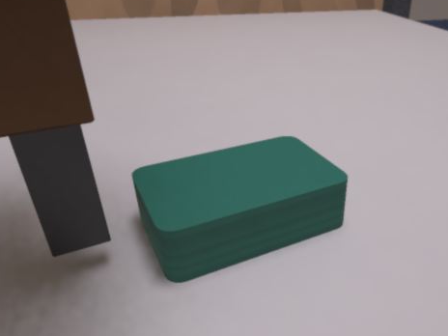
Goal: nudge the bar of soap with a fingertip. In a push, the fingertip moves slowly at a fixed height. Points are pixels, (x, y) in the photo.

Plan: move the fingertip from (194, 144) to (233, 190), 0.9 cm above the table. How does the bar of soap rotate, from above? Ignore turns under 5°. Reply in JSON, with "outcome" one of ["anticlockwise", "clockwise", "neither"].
{"outcome": "neither"}
